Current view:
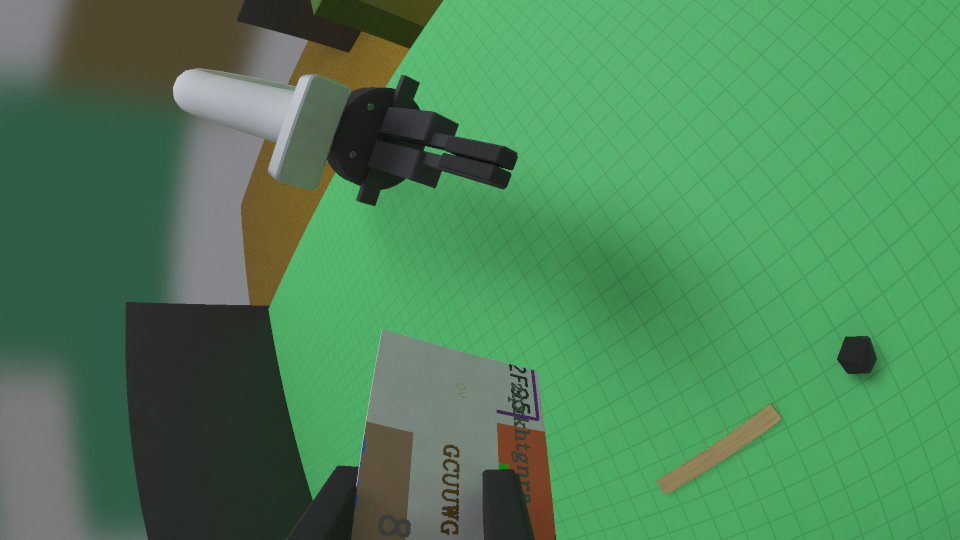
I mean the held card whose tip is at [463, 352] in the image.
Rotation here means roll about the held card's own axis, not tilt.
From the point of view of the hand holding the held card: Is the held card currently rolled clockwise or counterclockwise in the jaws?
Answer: clockwise
